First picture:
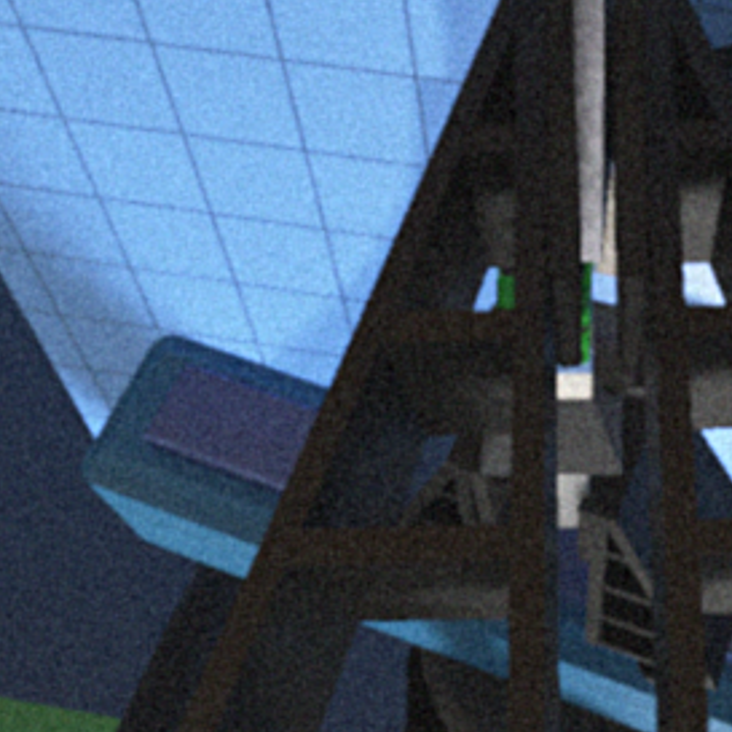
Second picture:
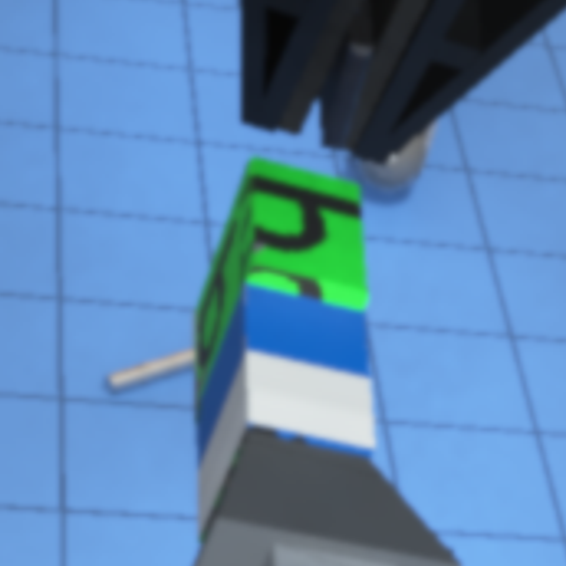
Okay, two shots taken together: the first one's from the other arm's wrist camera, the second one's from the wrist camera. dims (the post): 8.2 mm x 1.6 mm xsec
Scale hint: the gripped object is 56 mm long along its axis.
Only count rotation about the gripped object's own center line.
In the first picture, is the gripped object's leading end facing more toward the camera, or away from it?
toward
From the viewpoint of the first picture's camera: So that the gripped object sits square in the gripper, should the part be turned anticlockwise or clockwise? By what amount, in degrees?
clockwise, 20°
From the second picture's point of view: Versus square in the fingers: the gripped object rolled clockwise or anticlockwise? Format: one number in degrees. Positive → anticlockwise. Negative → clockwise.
-20
